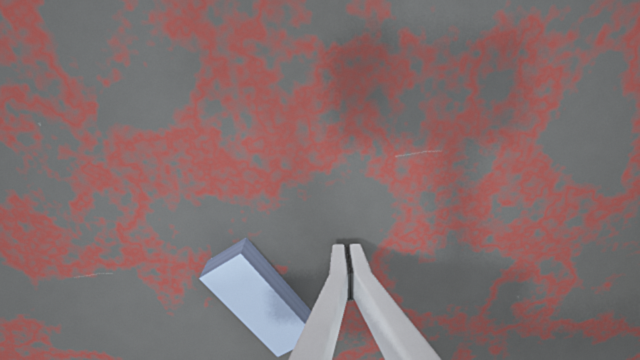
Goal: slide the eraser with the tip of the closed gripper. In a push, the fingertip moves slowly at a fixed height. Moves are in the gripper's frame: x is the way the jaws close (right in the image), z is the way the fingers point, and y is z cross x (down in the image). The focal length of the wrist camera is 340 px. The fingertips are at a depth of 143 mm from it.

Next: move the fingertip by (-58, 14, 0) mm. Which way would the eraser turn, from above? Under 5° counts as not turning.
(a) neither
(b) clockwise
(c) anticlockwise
c

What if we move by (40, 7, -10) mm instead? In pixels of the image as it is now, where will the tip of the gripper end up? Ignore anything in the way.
(449, 282)

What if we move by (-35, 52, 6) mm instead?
(275, 338)

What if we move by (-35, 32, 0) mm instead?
(270, 317)

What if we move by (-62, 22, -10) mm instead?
(201, 317)
